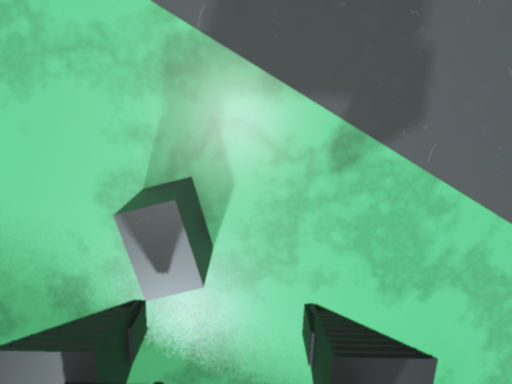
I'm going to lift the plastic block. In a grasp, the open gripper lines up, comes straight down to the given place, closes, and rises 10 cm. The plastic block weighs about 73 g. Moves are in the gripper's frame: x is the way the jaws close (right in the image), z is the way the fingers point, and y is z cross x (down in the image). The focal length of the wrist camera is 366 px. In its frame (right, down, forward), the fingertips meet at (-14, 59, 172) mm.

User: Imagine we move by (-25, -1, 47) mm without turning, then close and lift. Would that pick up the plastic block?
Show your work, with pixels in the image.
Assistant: Open fingertips: (126, 266) and (250, 269)
Their height above the table: 26 mm
Way in: clear.
The fingers overlap it by 25 mm from their tips.
Width at the pads: 35 mm
Once gripped, the pads press on it about 10° from head-on.
Weight: about 73 g
Center of mass: (170, 233), 22 mm horizontally from the middle of where it's gripped
The pads can hold that.
Answer: Yes.
